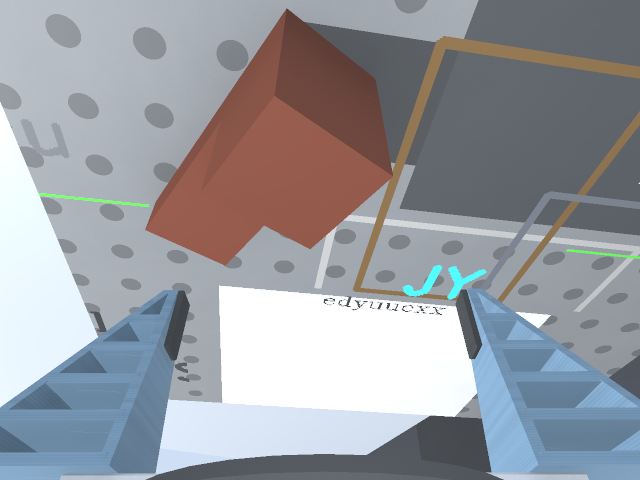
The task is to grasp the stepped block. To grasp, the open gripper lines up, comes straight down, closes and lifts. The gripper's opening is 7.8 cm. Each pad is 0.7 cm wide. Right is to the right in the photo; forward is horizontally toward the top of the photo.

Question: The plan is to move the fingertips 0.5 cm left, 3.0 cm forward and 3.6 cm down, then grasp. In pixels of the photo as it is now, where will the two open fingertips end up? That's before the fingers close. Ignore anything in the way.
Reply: (172, 137) and (437, 135)

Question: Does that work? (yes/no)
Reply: yes
